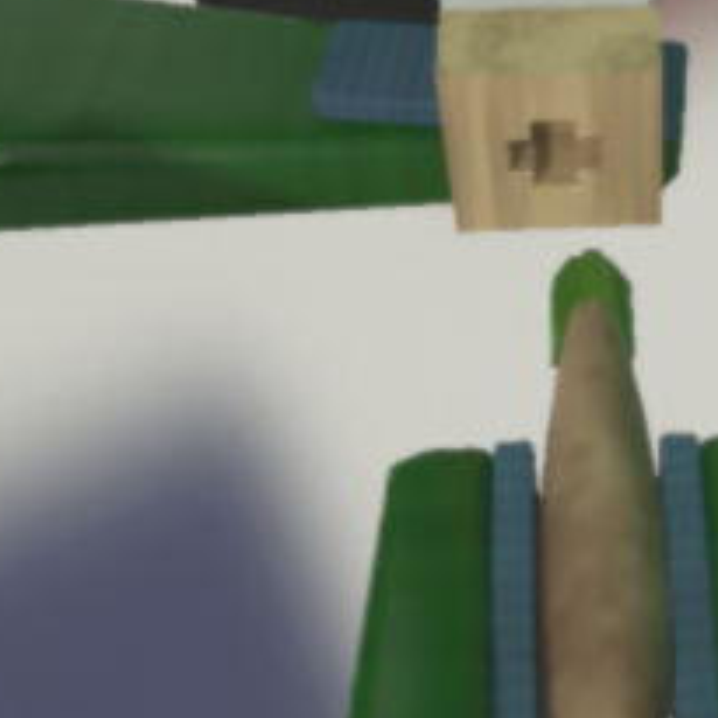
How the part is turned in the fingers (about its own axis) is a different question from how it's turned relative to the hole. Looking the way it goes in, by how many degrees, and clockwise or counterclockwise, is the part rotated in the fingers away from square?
It's rotated 10° clockwise away from square.
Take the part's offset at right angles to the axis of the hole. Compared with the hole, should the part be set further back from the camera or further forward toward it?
Further forward
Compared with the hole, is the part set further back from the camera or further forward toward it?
Further back
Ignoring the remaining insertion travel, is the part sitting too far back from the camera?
Yes.
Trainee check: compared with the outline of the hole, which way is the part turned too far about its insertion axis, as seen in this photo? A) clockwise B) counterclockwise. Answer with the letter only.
A
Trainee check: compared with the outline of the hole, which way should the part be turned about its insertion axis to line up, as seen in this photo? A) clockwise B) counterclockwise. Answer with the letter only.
B
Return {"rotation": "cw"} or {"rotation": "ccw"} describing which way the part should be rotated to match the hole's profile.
{"rotation": "ccw"}
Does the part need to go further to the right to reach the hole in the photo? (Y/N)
N
